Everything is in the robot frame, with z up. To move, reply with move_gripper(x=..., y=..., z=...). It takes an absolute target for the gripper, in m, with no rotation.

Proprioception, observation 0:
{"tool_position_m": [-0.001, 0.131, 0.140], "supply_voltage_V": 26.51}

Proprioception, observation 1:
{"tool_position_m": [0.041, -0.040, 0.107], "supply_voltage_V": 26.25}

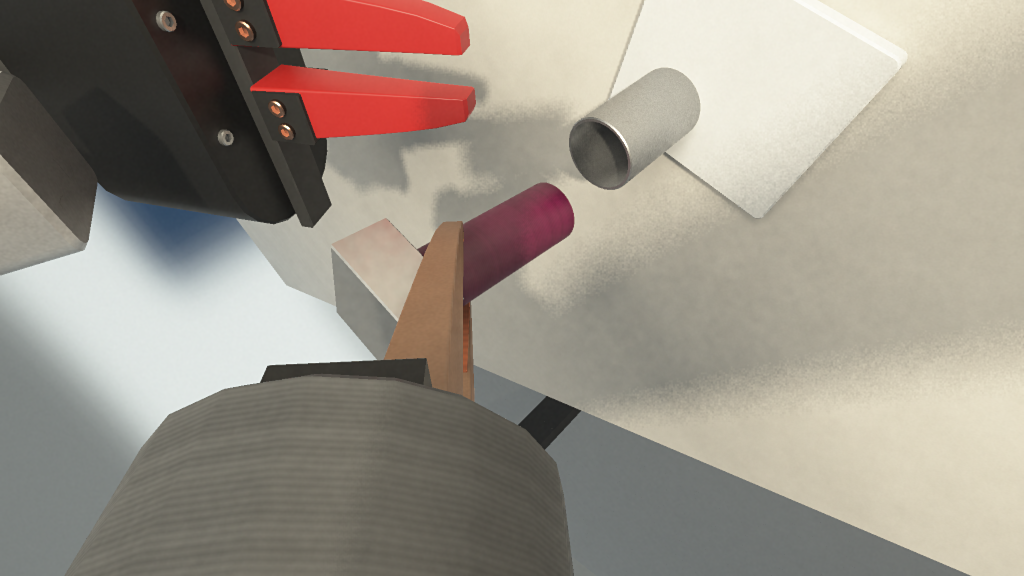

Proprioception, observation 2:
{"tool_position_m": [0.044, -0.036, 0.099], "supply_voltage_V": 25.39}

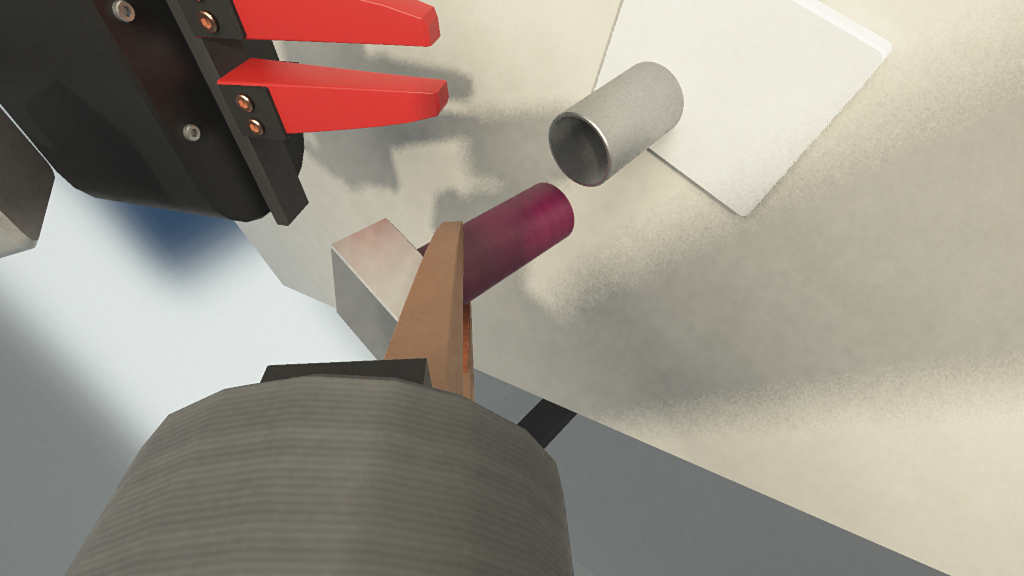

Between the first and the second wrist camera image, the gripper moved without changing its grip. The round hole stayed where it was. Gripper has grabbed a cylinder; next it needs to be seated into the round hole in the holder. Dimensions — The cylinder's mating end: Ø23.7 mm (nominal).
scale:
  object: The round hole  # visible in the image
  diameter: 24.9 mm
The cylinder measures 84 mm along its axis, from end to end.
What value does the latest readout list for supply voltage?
25.39 V
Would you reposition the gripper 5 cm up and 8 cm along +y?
move_gripper(x=0.044, y=0.044, z=0.149)
